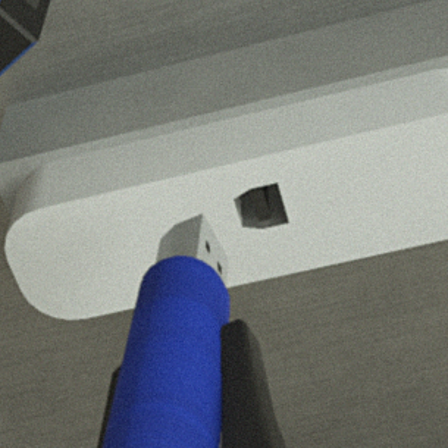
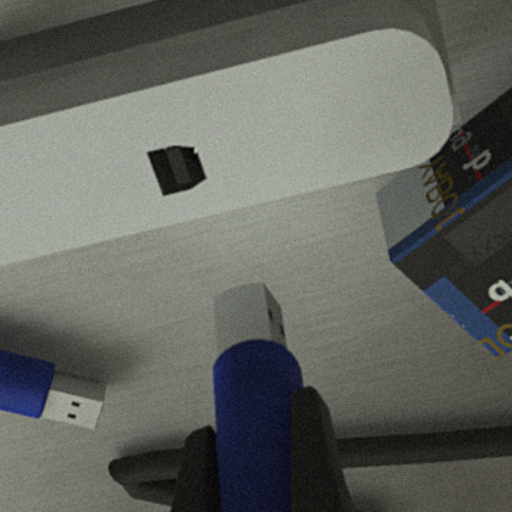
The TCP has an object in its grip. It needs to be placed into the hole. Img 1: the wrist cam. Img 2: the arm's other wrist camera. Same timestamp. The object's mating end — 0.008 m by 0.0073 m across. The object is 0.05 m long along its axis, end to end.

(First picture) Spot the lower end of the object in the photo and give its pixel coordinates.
(192, 244)
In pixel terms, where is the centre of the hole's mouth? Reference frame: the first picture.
(260, 208)
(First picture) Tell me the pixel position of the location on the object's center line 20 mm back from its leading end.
(179, 332)
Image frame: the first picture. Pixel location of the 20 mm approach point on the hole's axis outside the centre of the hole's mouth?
(270, 291)
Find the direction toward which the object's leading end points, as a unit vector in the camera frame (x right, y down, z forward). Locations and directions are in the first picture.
[0.09, -0.32, 0.94]
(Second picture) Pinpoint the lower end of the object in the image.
(249, 303)
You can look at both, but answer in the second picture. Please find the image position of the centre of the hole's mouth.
(178, 168)
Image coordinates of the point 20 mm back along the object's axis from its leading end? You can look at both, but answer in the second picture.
(262, 418)
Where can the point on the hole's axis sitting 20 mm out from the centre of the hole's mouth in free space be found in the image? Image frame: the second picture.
(167, 241)
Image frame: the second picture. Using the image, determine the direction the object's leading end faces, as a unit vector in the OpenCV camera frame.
[-0.09, -0.54, 0.84]
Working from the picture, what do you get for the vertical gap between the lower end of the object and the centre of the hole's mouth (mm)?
21.4
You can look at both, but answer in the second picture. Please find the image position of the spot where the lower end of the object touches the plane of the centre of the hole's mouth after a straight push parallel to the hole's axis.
(250, 220)
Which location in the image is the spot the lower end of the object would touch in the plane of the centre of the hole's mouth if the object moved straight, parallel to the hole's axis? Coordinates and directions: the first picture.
(191, 158)
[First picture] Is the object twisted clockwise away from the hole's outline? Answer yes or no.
No
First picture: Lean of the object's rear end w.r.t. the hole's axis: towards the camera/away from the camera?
towards
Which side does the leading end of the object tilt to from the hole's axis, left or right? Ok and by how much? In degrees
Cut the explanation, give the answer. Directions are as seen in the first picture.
5° right
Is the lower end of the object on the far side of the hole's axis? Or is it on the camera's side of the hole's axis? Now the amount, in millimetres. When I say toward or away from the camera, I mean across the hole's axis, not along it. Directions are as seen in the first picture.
10.3 mm to the camera's side
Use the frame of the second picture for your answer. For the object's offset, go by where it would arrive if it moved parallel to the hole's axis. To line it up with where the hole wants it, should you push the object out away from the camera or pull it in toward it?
Pull in
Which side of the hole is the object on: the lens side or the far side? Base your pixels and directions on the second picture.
the far side
